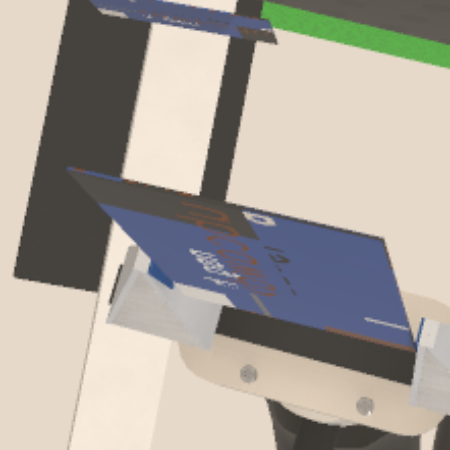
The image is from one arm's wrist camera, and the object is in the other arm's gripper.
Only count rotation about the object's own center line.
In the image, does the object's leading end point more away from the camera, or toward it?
toward
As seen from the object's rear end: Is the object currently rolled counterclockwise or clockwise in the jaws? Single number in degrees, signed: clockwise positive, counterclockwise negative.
0.0
